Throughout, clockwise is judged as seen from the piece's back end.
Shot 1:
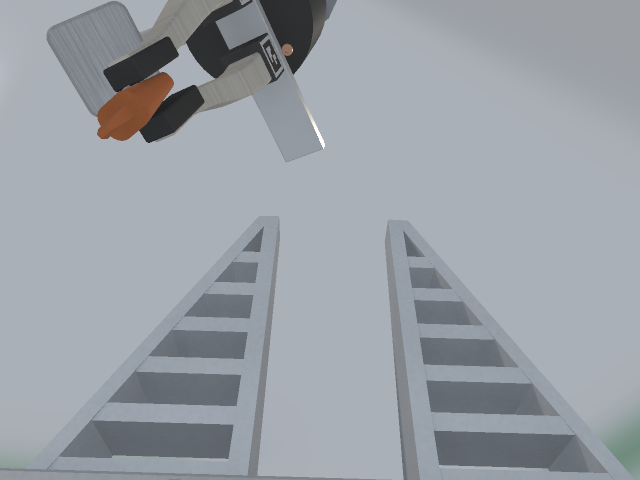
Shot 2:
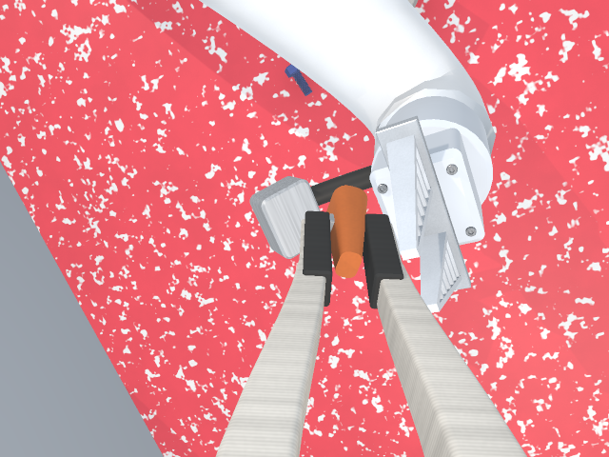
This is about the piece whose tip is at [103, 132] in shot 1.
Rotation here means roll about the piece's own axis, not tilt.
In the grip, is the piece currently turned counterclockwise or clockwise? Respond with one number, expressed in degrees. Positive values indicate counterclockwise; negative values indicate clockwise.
-13.2
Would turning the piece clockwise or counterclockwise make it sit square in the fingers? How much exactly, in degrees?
counterclockwise, 13.2°
